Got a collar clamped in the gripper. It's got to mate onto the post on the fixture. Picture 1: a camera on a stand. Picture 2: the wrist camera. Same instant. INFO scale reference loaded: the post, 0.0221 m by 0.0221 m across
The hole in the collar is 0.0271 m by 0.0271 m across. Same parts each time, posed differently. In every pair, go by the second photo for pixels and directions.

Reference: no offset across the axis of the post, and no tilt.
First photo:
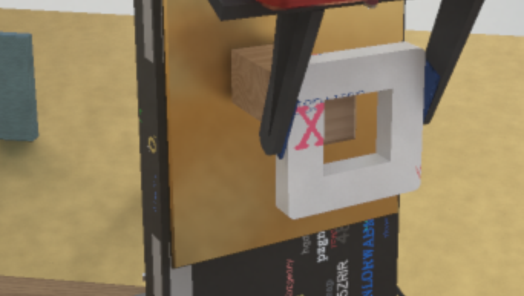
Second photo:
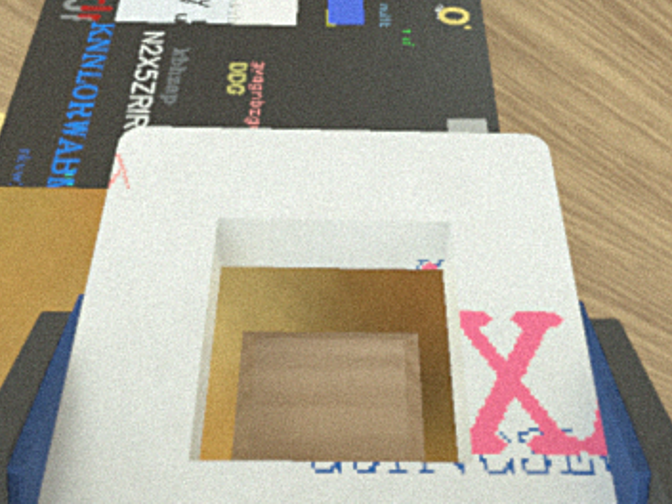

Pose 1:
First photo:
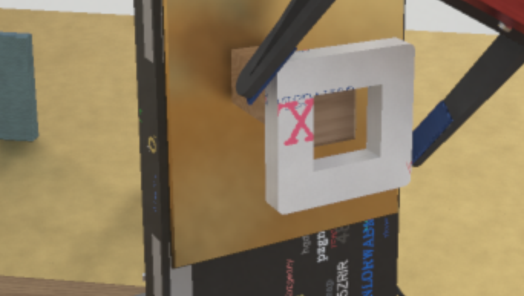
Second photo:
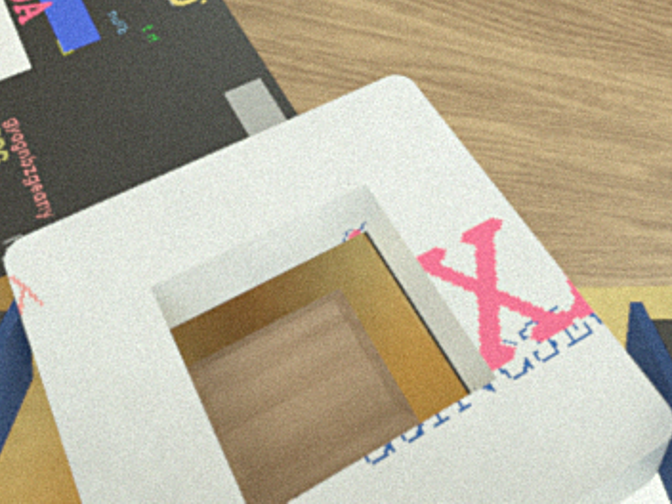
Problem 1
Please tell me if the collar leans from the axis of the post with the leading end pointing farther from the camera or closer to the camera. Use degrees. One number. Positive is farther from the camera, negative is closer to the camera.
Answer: 0.0
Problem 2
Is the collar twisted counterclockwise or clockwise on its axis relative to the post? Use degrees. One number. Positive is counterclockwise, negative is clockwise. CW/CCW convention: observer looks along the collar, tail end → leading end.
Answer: 0.0
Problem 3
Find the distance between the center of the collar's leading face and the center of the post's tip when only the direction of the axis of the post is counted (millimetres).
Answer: 5.2

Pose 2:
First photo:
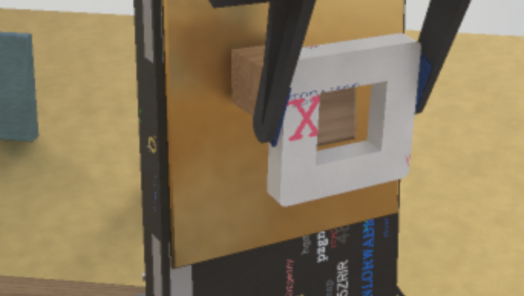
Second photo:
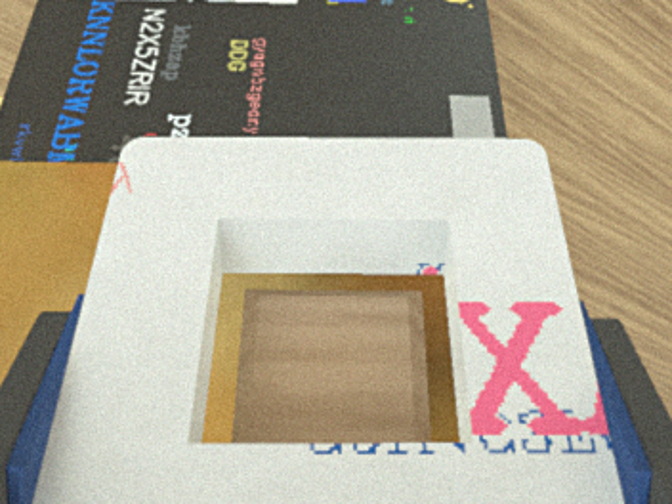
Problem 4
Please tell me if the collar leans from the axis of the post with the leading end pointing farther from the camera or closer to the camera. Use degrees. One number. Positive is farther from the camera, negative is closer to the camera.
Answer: -5.7
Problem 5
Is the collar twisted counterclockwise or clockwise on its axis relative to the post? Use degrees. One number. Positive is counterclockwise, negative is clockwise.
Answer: 0.0
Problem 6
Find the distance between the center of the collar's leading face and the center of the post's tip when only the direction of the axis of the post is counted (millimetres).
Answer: 3.3
